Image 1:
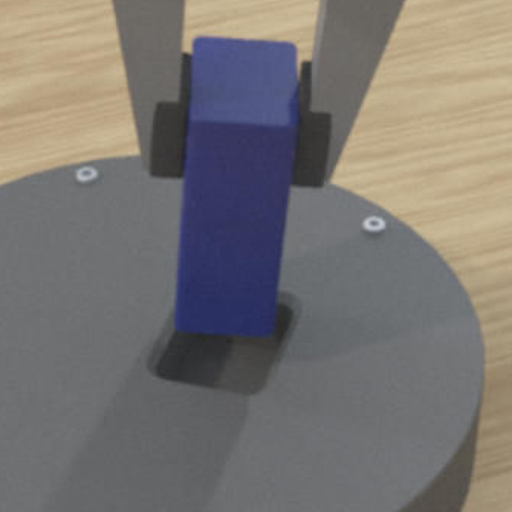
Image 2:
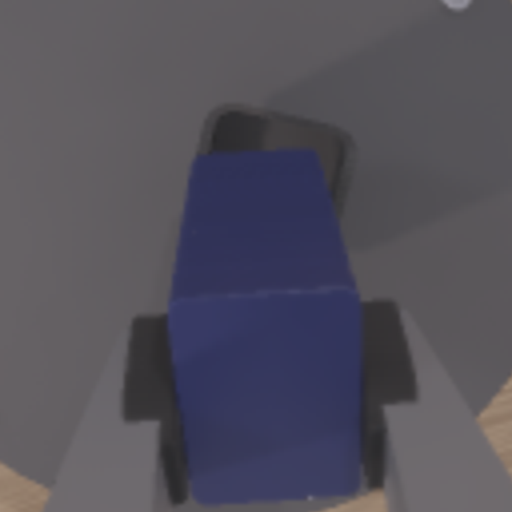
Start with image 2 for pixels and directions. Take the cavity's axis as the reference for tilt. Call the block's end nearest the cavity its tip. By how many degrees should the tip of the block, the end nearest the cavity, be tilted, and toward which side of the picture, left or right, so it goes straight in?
5° to the right
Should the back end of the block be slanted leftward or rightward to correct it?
It should be slanted leftward.
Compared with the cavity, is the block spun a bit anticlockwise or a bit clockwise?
anticlockwise
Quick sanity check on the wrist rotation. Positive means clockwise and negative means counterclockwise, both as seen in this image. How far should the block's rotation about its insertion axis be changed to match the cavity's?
16°
